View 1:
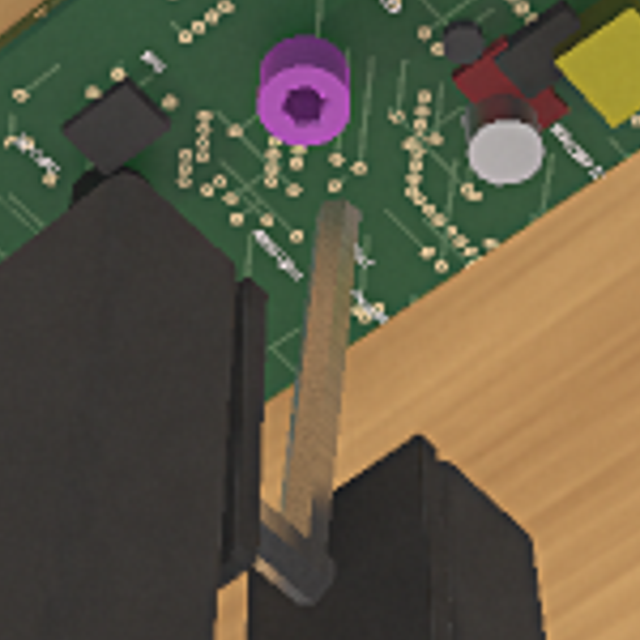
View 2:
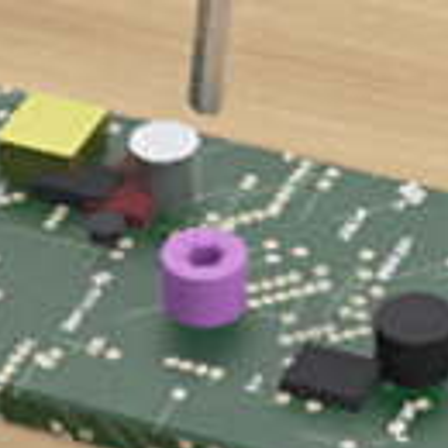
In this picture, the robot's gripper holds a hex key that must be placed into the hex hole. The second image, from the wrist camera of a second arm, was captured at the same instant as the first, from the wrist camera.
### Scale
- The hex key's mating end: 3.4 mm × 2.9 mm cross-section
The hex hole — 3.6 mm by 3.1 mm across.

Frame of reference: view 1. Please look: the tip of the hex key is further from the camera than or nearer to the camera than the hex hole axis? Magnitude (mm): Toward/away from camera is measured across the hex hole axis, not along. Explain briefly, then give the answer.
View 1: tip at (338, 213), hex hole at (304, 106)
View 2: tip at (206, 105), hex hole at (204, 253)
Let g be the gap along the axis, d the offset away from view 1's camera, and s the offset to the right in view 1
s ≈ 2.6 mm
In view 1 it looks 8.0 mm out along the axis: 0.51 g + 0.86 d - 0.01 s = 8.0
In view 2 it looks 12.3 mm out along the axis: 0.81 g + 0.26 d + 0.53 s = 12.3
Solving: g = 13.0 mm, d = 1.7 mm
So: Further, 1.7 mm
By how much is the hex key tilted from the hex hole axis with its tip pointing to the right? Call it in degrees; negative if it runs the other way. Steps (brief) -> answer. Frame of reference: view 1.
Tip at (338, 213)
30 mm back along its center line: (305, 505)
If it were straight, that would be at (343, 481)
The difference has a component of 38.3 px to the left
At about 16.03 px/mm, that's 38.3 / 16.03 = 2.4 mm
Its rear end leans asin(2.4 / 30) = 5° that way, so its tip points to the right
So: +5
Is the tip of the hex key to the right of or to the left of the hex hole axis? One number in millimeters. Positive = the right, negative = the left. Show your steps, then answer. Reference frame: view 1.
Tip at (338, 213), hex hole at (304, 106)
Gap along the axis ≈ 13.0 mm
Pushed straight in, it lands at (336, 124)
Its miss has a component of 32.3 px to the right
Scale that way ≈ 12.43 px/mm
Offset = 32.3 / 12.43 = 2.6 mm
So: +2.6
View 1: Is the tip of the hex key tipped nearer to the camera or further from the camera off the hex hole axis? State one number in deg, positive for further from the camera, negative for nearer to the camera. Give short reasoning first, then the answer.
If it were straight, the hex key would be seen about 33° from end-on
It's seen about 38° from end-on
Its rear end leans 38 - 33 = 5° further from the camera, so its tip points nearer to the camera
So: -5
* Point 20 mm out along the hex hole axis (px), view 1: (303, 248)
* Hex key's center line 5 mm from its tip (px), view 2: (211, 56)
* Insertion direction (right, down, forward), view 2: [0.04, 0.67, 0.74]
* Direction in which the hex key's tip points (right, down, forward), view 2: [-0.06, 0.64, 0.76]
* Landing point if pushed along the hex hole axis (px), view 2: (207, 232)
